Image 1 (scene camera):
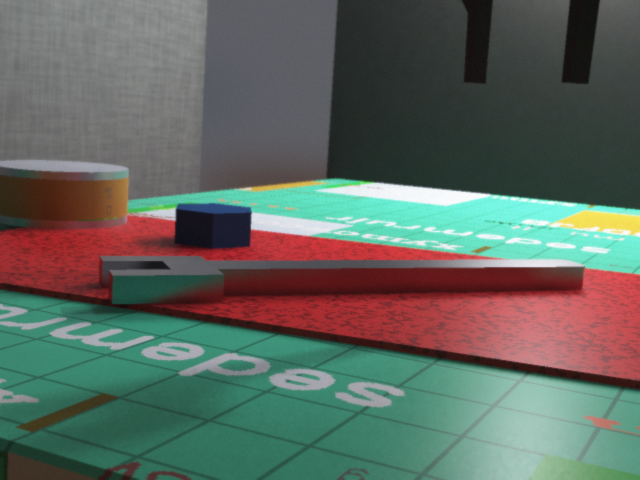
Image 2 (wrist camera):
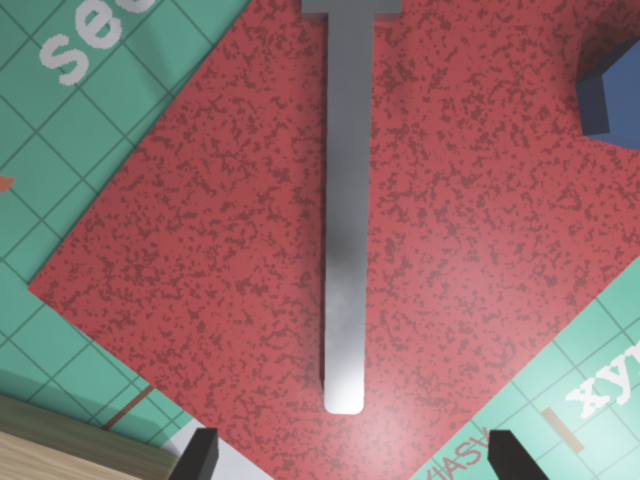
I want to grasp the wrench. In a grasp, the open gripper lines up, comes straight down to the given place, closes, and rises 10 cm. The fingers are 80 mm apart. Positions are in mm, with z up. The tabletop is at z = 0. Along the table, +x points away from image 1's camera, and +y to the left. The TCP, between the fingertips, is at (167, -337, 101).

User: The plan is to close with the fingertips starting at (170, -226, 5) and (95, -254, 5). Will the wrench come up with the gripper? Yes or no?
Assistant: Yes
